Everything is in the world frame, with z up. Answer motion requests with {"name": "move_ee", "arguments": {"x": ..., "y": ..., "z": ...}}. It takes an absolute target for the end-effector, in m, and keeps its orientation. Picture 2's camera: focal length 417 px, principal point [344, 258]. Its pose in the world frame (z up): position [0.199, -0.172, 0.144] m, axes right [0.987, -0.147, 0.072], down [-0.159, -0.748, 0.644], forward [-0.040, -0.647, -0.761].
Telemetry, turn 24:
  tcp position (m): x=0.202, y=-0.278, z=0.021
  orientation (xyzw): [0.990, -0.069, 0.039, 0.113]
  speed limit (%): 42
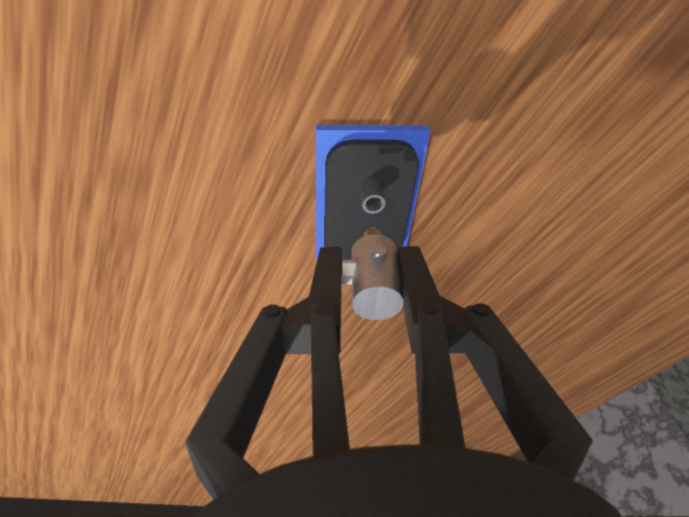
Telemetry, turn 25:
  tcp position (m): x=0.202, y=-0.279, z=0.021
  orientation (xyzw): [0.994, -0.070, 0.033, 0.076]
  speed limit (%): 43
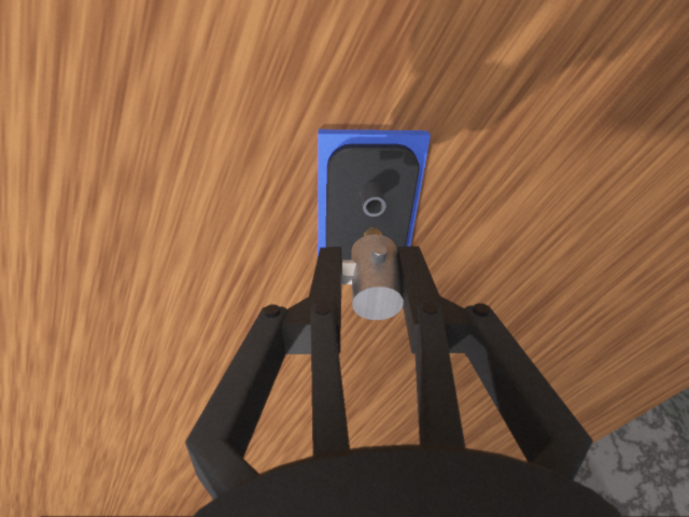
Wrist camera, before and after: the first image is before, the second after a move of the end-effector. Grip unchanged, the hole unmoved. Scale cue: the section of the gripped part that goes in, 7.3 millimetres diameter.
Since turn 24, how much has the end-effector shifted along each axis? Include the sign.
x=0.000, y=-0.001, z=0.000
